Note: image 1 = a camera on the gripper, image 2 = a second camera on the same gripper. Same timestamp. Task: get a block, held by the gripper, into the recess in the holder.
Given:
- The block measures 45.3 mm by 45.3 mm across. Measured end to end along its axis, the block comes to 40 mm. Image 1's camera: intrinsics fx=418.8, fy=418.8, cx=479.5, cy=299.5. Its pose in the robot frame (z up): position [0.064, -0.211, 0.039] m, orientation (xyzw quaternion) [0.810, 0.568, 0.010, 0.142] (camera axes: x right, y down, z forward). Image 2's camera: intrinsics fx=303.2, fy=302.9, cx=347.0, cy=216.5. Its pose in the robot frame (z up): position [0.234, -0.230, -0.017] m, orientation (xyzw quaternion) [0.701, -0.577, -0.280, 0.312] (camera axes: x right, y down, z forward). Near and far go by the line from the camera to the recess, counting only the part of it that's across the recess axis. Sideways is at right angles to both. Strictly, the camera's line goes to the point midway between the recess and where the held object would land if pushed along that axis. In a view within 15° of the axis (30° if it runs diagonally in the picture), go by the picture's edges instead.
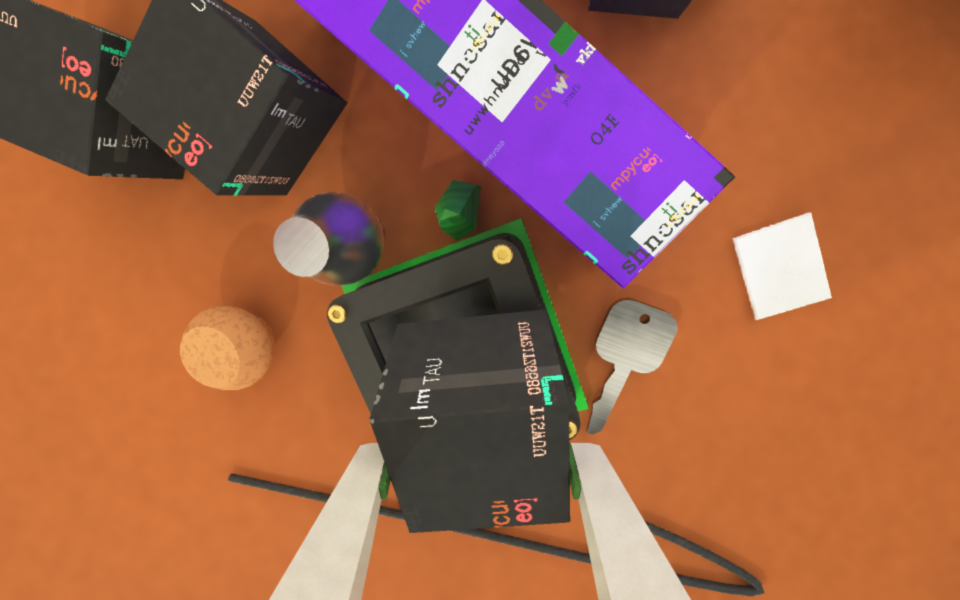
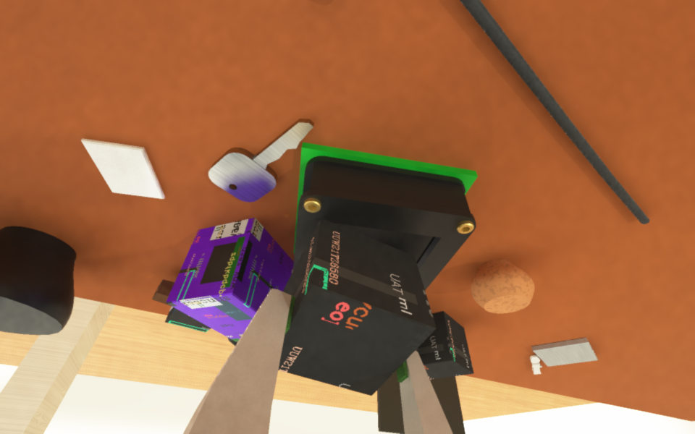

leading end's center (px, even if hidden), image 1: (479, 372)
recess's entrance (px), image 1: (448, 365)
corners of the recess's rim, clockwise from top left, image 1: (364, 325), (485, 283), (532, 405), (414, 437)
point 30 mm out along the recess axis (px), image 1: (425, 405)
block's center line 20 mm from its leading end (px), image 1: (479, 417)
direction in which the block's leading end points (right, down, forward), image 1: [0.00, -0.51, 0.86]
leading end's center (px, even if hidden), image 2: (346, 273)
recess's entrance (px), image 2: (371, 260)
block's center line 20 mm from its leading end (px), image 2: (346, 306)
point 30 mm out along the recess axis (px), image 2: (373, 320)
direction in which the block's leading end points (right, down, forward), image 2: [0.00, -0.51, 0.86]
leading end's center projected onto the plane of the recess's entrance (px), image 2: (347, 254)
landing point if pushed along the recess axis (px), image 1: (483, 361)
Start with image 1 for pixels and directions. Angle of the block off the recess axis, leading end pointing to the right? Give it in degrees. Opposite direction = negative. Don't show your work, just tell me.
-14
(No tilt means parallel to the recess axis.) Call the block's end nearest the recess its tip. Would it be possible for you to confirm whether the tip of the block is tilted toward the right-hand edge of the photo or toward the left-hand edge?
It is tilted toward the left-hand edge.
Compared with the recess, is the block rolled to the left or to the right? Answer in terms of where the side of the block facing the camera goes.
right
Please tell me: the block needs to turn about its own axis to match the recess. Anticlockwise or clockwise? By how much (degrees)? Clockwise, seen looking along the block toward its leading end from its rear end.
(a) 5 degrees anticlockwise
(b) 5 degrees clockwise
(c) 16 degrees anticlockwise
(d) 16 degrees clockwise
c
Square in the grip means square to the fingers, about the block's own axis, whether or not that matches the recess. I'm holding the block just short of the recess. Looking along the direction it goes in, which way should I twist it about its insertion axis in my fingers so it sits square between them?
Clockwise
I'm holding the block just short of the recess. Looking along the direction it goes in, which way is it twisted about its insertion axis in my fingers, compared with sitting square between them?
Counterclockwise
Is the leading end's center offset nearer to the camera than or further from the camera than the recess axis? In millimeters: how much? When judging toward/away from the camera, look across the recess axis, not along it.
7.3 mm nearer
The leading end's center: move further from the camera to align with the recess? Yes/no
yes
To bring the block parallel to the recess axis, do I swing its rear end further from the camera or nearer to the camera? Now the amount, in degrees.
12 degrees nearer
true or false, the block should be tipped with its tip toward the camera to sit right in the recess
false
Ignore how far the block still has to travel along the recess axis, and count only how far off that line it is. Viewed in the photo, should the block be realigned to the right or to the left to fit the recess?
Left
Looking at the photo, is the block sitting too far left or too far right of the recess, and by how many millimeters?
Too far right, 11.0 mm
